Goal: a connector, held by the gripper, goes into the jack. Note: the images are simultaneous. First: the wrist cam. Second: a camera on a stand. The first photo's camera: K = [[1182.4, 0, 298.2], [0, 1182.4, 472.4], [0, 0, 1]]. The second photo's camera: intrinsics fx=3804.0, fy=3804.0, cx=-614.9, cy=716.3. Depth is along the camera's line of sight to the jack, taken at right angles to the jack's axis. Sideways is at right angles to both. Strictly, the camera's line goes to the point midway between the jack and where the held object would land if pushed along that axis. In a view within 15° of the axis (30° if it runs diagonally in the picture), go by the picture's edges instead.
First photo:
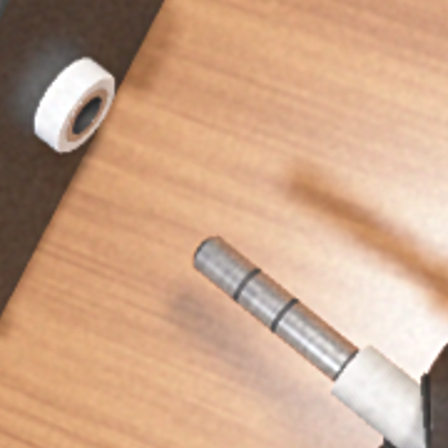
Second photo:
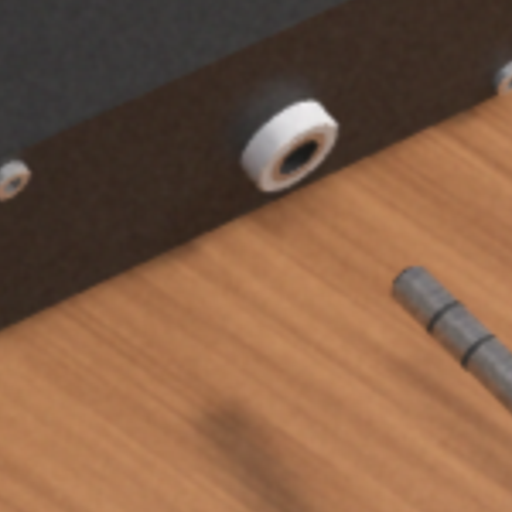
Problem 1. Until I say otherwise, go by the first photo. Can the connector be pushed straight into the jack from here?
Not yet. Swing the connector's tail end 5° to the far side, pivoting on its tip. Move the connector 5.2 mm toward the top of the picture and 3.0 mm to the far side. Then slide it straight in.
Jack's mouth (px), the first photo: (86, 115)
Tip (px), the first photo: (202, 248)
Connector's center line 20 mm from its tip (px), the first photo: (300, 328)
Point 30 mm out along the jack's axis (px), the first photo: (235, 231)
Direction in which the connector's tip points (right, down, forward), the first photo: [-0.76, -0.63, 0.14]
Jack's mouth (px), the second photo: (298, 157)
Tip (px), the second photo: (403, 278)
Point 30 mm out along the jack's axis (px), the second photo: (421, 297)
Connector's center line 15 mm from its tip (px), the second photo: (471, 344)
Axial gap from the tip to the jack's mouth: 28.2 mm
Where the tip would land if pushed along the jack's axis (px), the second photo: (287, 145)
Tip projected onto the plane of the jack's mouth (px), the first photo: (61, 138)
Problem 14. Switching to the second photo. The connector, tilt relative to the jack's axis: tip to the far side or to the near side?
Far side
